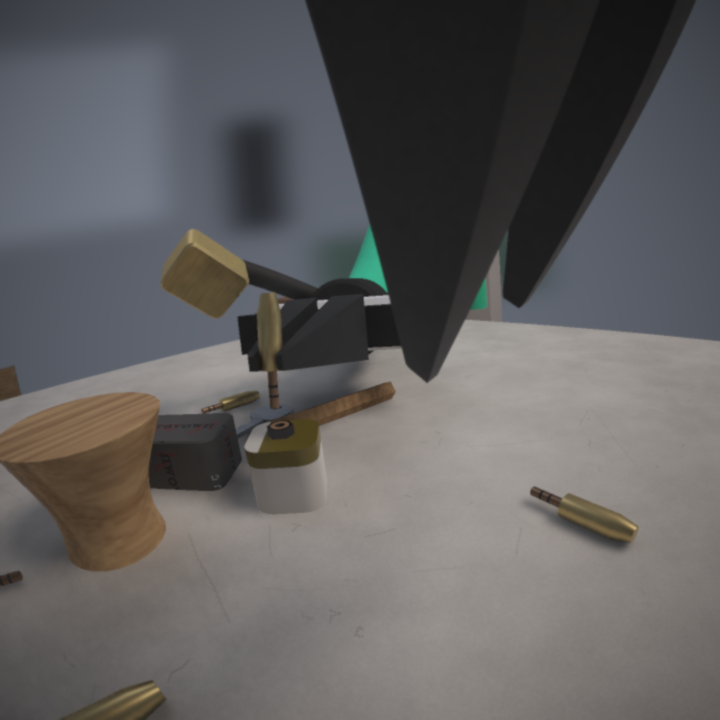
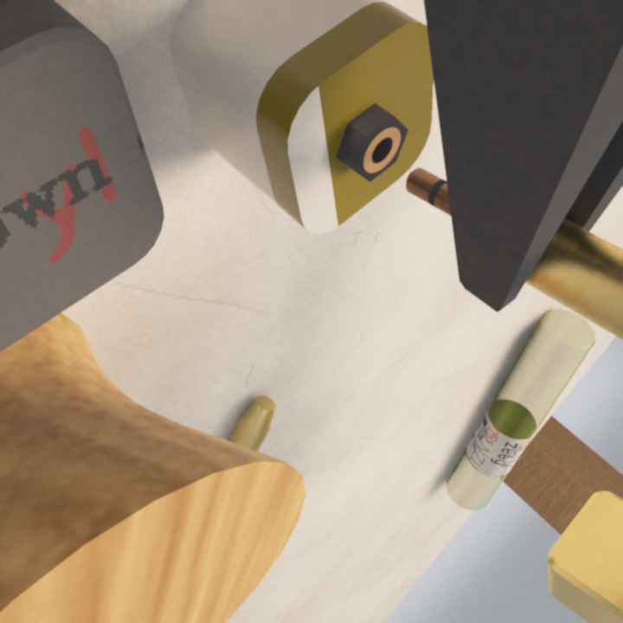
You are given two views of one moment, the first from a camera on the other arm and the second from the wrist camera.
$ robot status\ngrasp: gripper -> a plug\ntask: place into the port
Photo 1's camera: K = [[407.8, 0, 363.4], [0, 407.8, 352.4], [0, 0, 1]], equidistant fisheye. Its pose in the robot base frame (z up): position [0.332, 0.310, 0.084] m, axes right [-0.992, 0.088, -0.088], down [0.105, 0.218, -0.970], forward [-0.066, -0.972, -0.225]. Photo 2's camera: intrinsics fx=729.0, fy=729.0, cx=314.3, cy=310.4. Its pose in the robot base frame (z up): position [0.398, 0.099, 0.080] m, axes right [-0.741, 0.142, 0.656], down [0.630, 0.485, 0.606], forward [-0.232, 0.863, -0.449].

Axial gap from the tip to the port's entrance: 6.4 mm
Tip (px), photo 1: (274,408)
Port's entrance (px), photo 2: (382,150)
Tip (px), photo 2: (411,178)
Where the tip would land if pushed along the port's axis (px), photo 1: (277,425)

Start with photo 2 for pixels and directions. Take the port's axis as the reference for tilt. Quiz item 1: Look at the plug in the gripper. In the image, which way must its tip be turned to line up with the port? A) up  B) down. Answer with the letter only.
A

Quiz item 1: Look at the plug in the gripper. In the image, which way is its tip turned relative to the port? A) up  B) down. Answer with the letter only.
B
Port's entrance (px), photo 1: (279,425)

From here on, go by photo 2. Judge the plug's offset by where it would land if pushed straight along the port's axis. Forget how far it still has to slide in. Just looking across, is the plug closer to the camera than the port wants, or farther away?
closer
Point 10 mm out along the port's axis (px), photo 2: (436,190)
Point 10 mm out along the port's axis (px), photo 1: (275,399)

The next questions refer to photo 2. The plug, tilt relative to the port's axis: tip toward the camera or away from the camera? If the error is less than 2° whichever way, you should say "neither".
Away

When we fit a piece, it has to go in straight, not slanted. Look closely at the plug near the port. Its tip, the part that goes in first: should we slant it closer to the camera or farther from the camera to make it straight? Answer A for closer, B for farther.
A
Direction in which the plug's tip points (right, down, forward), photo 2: [-0.68, -0.51, 0.52]
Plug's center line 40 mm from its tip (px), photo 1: (268,295)

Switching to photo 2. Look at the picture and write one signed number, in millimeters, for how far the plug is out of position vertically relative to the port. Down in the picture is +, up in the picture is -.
+0.6 mm

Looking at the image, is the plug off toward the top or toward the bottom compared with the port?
It's off toward the bottom of the image.
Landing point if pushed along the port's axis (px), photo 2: (377,152)
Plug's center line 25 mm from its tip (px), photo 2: (582,271)
